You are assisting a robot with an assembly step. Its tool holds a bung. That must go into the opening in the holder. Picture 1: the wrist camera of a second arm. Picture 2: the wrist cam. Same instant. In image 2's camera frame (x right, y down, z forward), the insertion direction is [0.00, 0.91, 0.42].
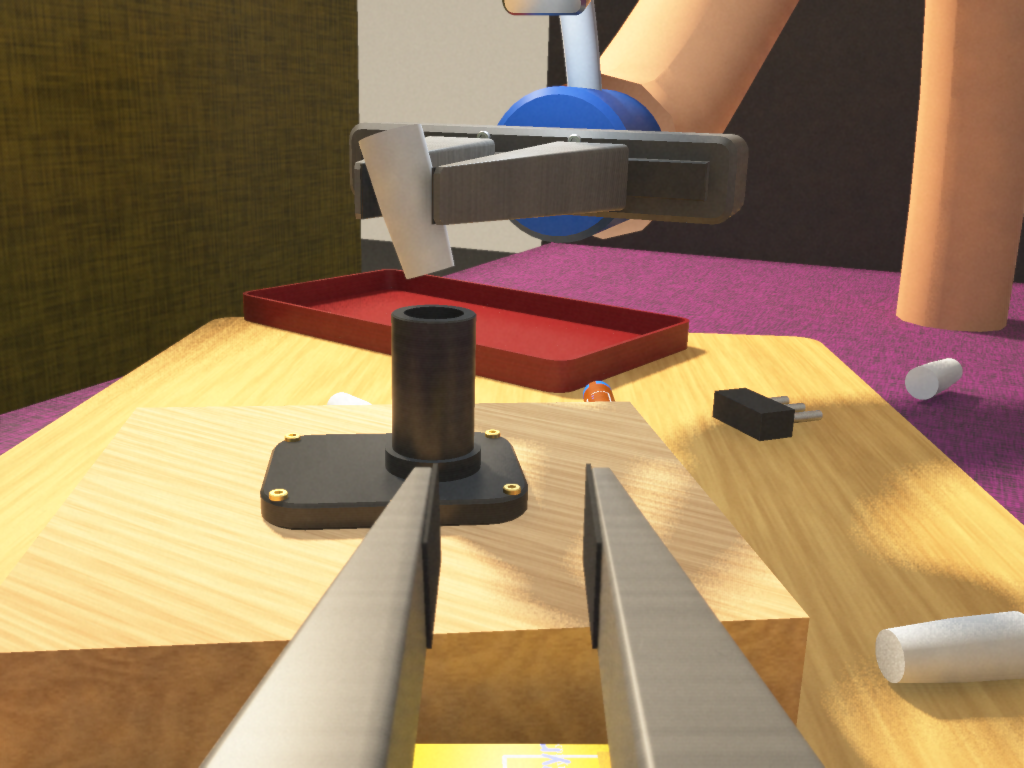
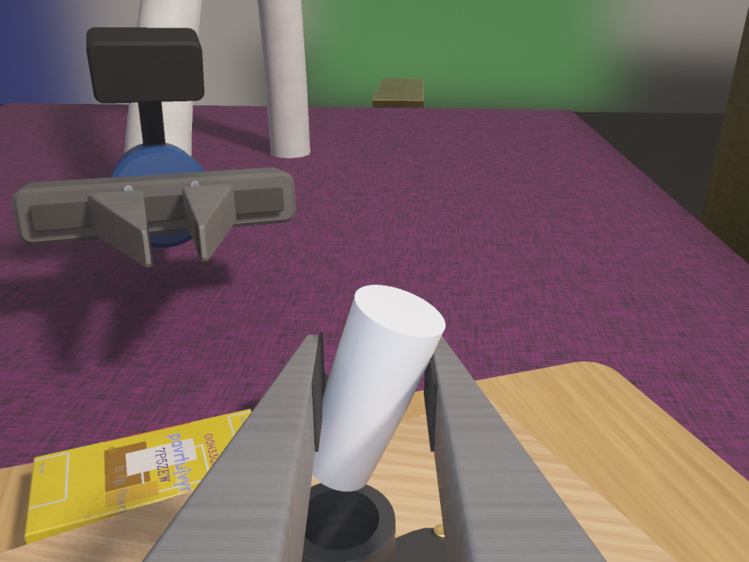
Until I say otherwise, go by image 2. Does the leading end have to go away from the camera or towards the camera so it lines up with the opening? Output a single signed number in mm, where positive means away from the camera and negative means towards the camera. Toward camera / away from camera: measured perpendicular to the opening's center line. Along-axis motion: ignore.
-2.3

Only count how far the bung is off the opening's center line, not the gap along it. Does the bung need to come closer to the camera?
Yes.

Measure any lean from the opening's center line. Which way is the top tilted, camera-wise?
Toward the camera.

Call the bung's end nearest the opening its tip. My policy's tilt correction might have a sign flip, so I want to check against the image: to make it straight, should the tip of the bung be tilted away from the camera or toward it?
The tip should be tilted toward the camera.

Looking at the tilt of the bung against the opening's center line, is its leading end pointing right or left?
left

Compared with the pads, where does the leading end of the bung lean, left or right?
left
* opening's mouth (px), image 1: (433, 312)
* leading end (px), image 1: (430, 272)
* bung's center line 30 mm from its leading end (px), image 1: (398, 162)
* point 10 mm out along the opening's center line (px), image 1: (434, 276)
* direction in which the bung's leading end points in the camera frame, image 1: [0.27, 0.95, 0.16]
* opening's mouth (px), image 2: (339, 517)
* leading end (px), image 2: (338, 466)
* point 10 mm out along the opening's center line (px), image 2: (338, 480)
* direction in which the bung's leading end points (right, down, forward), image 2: [-0.32, 0.86, 0.40]
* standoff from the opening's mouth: 11.5 mm
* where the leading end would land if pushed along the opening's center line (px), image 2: (339, 509)
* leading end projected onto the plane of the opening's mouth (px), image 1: (430, 314)

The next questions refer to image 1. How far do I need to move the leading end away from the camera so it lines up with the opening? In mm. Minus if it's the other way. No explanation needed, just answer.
2.1

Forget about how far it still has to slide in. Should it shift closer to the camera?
No

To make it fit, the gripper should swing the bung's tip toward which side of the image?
Left
